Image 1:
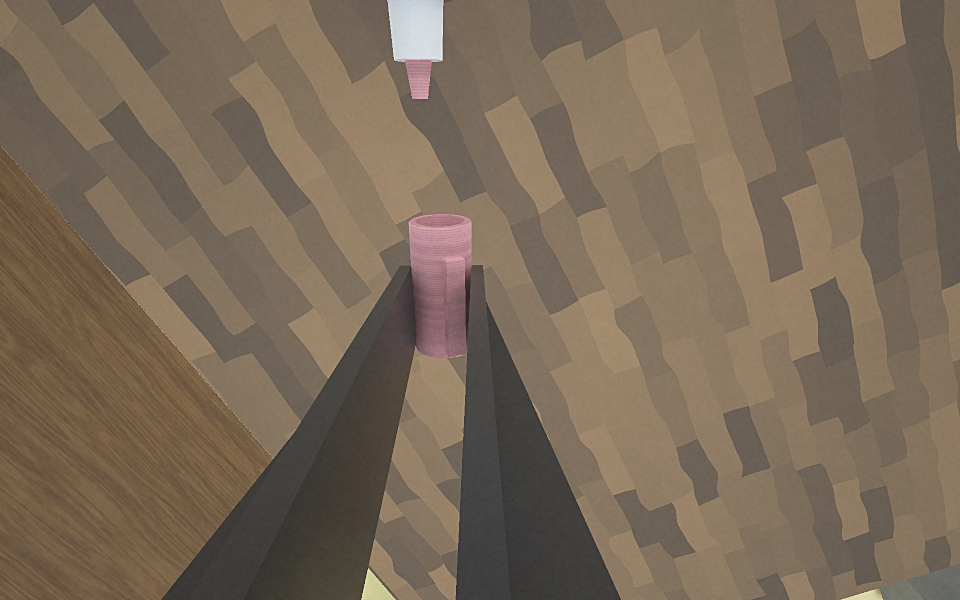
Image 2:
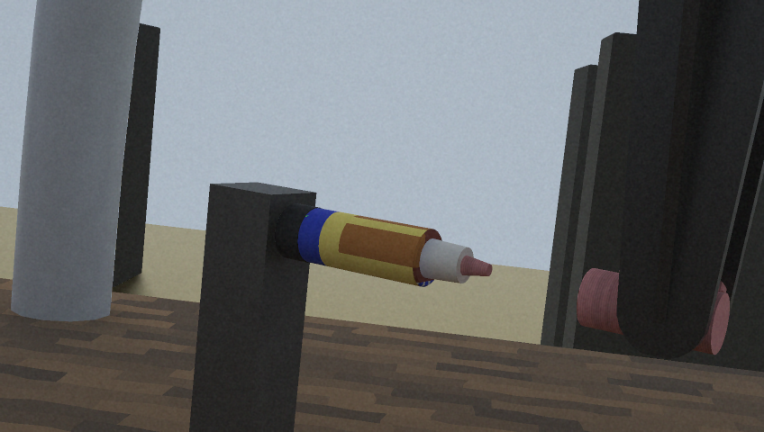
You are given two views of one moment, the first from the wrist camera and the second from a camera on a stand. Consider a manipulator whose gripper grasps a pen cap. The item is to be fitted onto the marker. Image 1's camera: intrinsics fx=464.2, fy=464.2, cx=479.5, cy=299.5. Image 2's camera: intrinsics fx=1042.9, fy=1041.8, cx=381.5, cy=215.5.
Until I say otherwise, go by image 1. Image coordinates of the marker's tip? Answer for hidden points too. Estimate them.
[420, 99]
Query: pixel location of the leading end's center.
[440, 220]
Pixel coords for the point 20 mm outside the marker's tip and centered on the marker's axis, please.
[424, 193]
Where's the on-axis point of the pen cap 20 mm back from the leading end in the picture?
[442, 297]
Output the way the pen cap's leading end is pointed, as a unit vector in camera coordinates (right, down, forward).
[0.00, -0.92, -0.39]
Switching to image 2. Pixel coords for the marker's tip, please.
[489, 270]
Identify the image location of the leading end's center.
[587, 296]
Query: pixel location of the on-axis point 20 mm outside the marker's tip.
[559, 284]
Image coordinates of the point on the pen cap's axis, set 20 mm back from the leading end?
[664, 312]
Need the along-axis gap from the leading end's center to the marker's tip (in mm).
26.8
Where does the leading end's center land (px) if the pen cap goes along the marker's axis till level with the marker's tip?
[493, 277]
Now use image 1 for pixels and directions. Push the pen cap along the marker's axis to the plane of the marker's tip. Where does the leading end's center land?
[435, 99]
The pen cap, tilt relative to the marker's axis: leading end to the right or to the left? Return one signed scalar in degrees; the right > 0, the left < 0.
0
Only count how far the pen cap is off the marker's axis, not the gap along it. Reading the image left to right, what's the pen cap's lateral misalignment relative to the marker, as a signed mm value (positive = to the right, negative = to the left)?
+3.4 mm
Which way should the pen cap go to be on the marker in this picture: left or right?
left
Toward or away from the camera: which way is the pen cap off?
Away from the camera
